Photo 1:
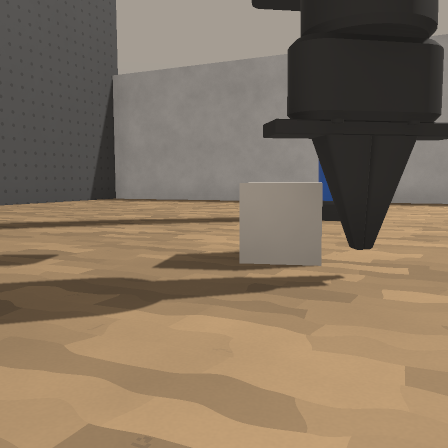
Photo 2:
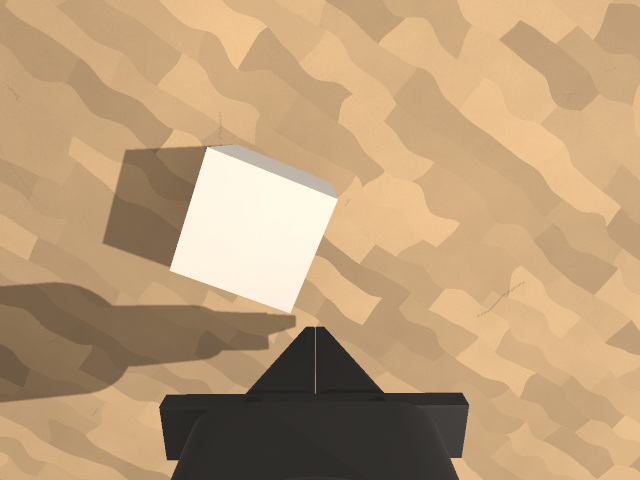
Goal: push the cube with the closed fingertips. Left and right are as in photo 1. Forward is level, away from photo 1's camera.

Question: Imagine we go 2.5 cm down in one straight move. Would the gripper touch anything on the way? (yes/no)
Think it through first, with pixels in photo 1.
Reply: Path of the gripper's tip: (360, 248) to (359, 303)
Height above the table: 1.2 cm to -1.3 cm
After 1.3 cm, a finger hits the table at (368, 277).
Answer: yes
